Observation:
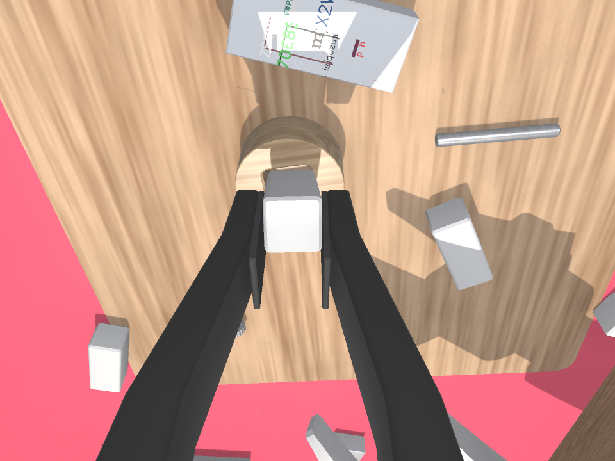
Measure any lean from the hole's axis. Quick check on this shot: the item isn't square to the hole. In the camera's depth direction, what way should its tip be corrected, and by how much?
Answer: Toward the camera, 21°

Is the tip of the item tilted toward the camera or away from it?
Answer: away

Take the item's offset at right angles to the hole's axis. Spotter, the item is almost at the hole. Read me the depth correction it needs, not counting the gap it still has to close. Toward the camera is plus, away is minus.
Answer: -5.5 mm

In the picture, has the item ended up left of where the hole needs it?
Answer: No

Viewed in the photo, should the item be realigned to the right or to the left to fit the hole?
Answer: Left

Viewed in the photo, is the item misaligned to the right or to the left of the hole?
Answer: Right

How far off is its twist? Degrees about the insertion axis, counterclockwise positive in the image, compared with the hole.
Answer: -8

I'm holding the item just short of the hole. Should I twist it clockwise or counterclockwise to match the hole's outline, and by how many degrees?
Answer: Counterclockwise, 8 degrees.

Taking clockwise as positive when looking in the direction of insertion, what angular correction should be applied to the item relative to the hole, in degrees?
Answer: -8°
